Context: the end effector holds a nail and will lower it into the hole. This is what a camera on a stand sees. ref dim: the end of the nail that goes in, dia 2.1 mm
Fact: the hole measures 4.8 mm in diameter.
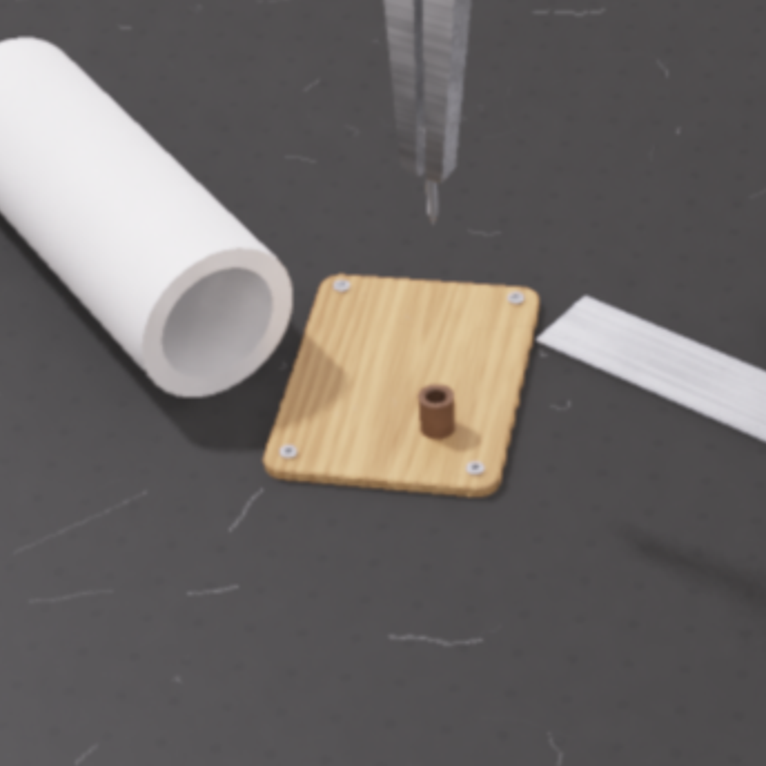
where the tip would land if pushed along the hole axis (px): (441, 401)
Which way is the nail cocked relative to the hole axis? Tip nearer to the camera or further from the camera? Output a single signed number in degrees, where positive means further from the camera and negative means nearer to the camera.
0
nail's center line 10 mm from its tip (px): (431, 185)
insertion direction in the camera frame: [0.11, 0.74, 0.67]
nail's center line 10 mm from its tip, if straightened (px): (431, 185)
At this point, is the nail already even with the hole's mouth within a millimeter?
no
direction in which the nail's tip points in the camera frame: [0.11, 0.73, 0.67]
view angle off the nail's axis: 53°
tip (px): (433, 224)
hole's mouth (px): (436, 395)
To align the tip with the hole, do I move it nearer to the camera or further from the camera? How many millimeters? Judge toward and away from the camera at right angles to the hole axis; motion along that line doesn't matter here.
2.2 mm further
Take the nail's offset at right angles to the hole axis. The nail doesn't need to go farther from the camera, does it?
Yes, it does.
